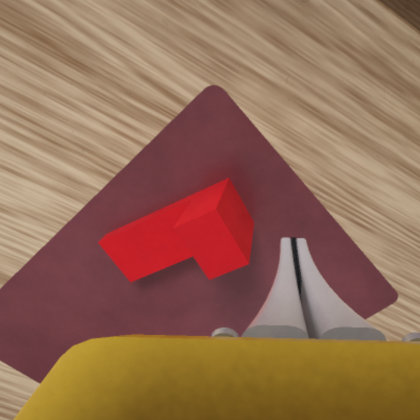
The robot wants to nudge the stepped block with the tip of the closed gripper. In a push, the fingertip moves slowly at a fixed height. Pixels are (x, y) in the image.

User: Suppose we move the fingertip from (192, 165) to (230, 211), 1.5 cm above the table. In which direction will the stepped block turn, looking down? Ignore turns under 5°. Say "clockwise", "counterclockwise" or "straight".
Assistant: clockwise

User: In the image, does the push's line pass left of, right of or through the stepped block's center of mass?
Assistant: Right of it

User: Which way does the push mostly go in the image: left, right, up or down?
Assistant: down
